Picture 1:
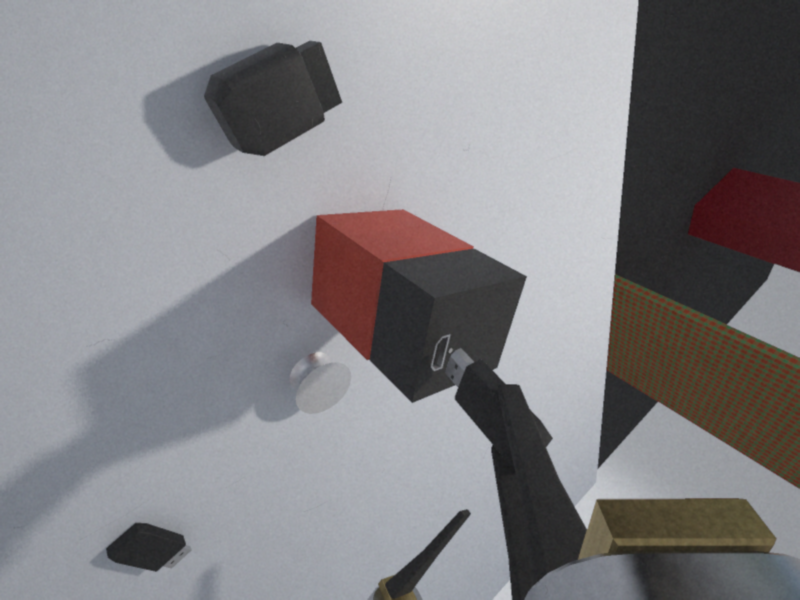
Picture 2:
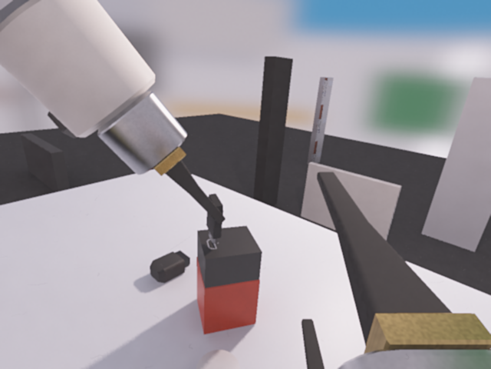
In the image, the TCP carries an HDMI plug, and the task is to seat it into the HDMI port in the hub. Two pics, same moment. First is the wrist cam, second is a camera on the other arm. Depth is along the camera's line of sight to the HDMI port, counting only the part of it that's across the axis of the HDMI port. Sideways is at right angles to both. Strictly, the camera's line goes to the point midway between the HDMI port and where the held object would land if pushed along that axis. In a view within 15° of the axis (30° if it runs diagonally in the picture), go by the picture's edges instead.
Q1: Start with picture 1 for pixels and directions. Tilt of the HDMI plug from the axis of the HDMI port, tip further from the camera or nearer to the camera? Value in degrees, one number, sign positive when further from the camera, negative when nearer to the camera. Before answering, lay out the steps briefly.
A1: If it were straight, the HDMI plug would be seen about 59° from end-on
It's seen about 67° from end-on
Its tail end leans 67 - 59 = 8° further from the camera, so its tip points nearer to the camera
Answer: -8
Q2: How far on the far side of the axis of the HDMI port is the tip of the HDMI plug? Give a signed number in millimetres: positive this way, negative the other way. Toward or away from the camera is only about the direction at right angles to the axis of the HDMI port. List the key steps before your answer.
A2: Picture 1: tip at (451, 361), HDMI port at (439, 353)
Picture 2: tip at (212, 238), HDMI port at (211, 244)
Let g be the gap along the axis, d the offset away from picture 1's camera, and s the offset downward in picture 1
s ≈ -0.4 mm
In picture 1 it looks 5.4 mm out along the axis: 0.84 g + 0.54 d = 5.4
In picture 2 it looks 1.2 mm across the axis (right is positive): 0.87 d - 0.5 s = 1.2
Solving: g = 5.7 mm, d = 1.1 mm
Answer: 1.1
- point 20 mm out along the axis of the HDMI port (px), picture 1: (476, 383)
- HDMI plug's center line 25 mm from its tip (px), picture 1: (496, 411)
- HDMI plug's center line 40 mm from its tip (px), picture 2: (215, 203)
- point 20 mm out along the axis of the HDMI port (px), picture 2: (211, 224)
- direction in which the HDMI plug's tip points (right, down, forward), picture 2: [-0.12, 0.84, 0.53]
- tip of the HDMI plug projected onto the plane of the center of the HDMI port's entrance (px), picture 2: (212, 244)
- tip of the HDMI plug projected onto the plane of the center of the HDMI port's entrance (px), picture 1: (441, 353)
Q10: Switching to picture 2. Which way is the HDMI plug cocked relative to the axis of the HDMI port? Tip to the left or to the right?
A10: left
